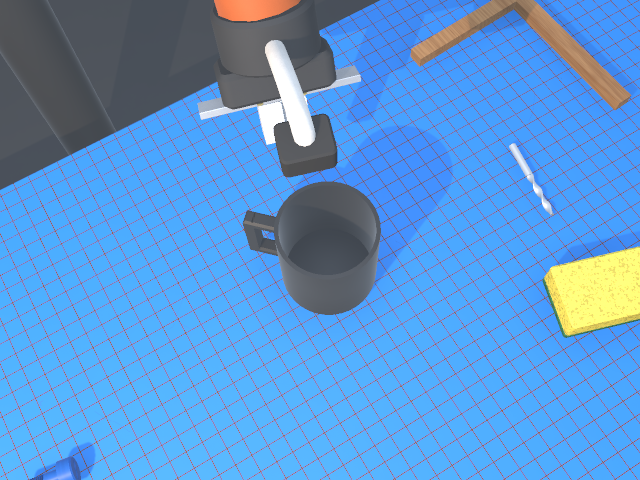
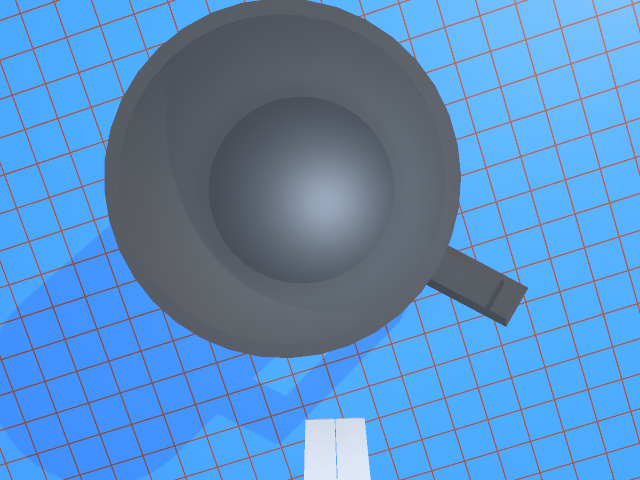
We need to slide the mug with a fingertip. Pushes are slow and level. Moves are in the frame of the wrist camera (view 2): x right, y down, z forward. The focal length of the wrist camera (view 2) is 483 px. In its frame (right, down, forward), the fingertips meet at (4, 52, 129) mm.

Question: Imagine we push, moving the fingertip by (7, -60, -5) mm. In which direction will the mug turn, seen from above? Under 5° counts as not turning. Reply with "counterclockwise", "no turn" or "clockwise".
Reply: counterclockwise

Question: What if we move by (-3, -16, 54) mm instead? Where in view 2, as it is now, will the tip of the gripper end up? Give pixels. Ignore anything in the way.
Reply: (322, 334)
